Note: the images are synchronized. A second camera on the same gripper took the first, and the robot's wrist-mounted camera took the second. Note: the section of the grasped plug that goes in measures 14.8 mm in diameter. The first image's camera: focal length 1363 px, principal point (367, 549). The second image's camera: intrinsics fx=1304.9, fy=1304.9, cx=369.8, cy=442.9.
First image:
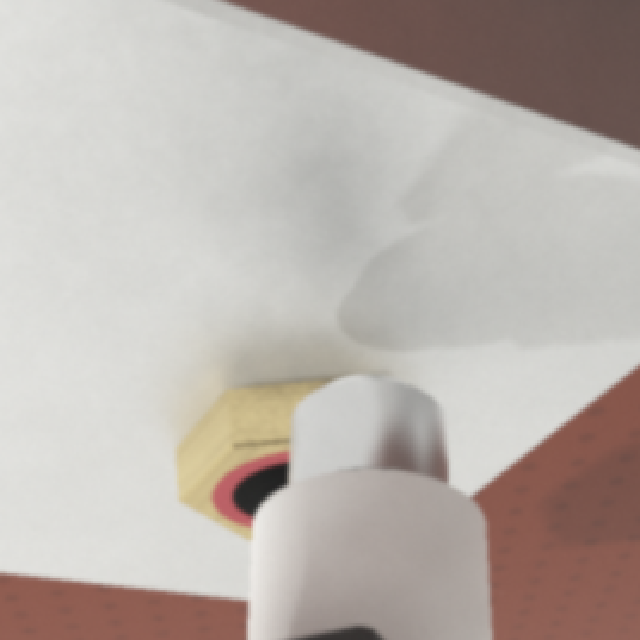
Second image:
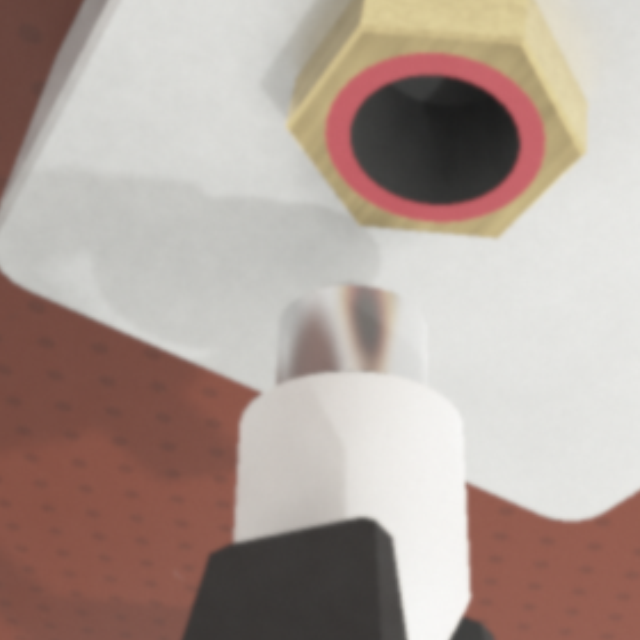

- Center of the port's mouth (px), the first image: (300, 492)
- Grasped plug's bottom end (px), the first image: (368, 406)
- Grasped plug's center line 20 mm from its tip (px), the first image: (369, 590)
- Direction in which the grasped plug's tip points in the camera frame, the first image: [0.00, -0.87, 0.50]
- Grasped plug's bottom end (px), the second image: (351, 311)
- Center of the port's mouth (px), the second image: (434, 143)
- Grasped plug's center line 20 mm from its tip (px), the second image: (351, 487)
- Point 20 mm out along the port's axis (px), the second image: (413, 314)
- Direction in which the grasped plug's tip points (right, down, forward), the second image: [0.00, -0.87, 0.50]
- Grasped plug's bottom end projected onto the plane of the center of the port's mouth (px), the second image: (354, 294)
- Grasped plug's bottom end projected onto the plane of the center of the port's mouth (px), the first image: (366, 386)

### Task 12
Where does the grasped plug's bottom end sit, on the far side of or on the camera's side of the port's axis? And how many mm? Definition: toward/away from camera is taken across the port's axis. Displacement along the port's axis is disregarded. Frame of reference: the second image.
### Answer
Far side, 21 mm

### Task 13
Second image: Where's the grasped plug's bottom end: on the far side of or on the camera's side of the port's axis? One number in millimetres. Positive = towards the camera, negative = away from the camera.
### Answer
-21

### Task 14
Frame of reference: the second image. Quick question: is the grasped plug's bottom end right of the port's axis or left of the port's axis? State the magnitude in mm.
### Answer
Left, 5 mm

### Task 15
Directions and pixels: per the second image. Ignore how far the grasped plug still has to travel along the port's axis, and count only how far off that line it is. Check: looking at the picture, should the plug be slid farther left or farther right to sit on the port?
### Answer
Farther right

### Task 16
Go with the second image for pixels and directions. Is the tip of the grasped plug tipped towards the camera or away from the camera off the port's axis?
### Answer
Towards

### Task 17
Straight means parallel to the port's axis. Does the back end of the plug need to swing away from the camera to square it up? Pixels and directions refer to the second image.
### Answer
No

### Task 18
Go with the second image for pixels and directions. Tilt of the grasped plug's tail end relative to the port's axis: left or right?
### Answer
Right

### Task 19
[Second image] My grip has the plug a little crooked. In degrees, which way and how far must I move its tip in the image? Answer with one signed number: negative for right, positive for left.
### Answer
-7°
